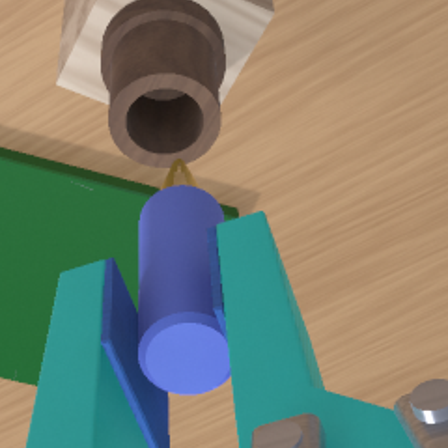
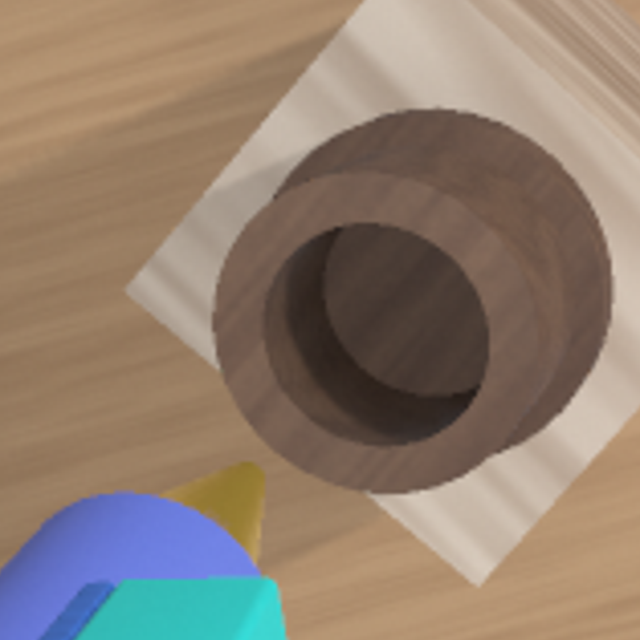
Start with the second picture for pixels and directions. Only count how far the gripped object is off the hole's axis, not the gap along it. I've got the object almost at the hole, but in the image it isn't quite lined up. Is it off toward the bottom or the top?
bottom
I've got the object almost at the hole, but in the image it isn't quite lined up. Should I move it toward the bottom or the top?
top
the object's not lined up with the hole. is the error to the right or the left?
to the left
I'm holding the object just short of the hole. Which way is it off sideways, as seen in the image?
Left.
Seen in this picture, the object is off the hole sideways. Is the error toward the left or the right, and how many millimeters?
Toward the left, 4 mm
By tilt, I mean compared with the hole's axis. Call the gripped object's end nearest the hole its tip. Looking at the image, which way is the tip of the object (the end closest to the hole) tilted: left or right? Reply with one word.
right
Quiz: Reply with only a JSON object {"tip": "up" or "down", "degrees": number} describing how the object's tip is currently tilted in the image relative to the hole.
{"tip": "up", "degrees": 8}
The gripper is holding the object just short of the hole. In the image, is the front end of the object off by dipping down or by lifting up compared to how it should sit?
up
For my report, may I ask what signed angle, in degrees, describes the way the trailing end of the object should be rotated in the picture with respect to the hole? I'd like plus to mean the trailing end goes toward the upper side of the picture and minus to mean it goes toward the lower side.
+8°
